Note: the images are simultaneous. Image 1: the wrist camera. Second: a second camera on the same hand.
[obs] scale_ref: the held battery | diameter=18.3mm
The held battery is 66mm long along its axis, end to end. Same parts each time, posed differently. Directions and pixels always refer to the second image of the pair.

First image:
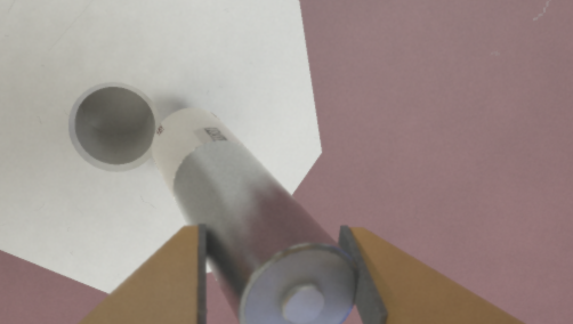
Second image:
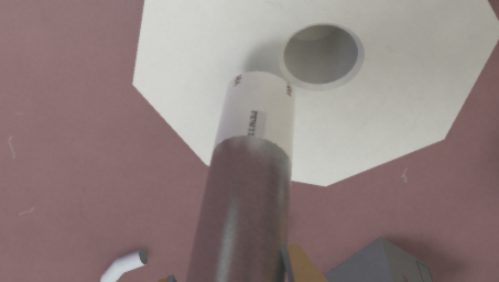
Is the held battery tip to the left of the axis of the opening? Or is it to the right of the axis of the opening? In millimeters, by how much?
17.2 mm left
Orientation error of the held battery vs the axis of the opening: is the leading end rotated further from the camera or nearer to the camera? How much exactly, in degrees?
1.6 degrees nearer
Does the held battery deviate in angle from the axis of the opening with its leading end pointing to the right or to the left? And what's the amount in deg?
8.2 degrees right
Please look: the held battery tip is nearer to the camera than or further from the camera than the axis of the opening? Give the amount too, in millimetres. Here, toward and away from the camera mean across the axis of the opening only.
1.8 mm further
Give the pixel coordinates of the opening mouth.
(321, 58)

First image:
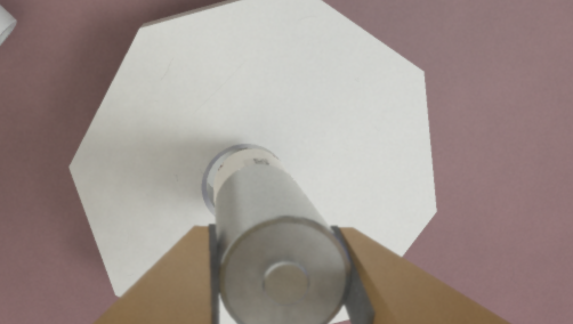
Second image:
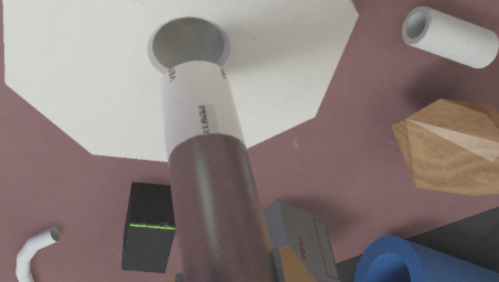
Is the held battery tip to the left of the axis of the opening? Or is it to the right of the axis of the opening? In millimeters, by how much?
0.8 mm right
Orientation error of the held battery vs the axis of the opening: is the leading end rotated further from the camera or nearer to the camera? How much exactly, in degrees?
4.1 degrees nearer
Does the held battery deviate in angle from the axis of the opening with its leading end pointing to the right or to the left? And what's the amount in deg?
5.4 degrees left
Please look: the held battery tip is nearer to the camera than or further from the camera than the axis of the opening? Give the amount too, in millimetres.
3.1 mm further
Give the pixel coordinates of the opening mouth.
(188, 49)
